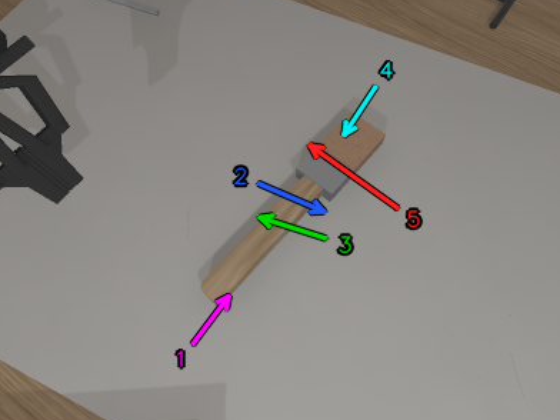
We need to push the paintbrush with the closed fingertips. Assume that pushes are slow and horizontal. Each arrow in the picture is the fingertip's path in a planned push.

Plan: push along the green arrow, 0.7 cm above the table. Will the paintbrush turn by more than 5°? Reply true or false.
true
